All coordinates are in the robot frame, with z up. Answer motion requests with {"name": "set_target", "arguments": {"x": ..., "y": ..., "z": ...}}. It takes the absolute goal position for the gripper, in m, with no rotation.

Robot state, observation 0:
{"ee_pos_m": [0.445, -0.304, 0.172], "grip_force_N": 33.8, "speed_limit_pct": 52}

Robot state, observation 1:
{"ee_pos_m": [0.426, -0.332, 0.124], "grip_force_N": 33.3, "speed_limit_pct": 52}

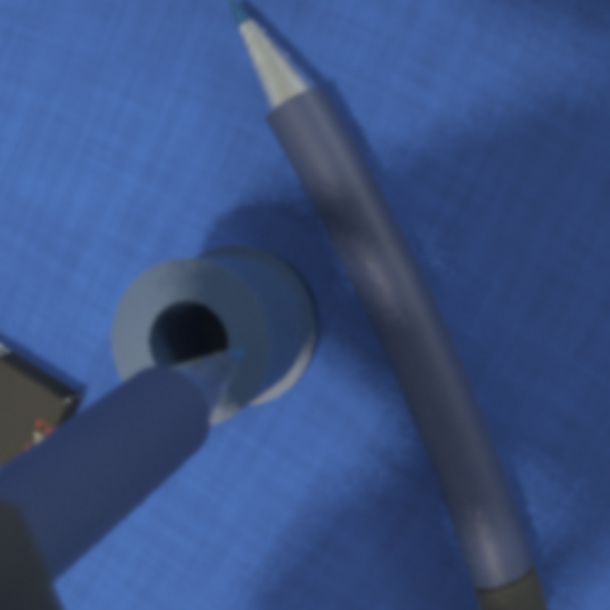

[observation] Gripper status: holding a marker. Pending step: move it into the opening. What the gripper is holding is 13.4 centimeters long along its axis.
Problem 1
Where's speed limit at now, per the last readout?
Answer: 52%
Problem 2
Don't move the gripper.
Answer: {"name": "set_target", "arguments": {"x": 0.426, "y": -0.332, "z": 0.124}}
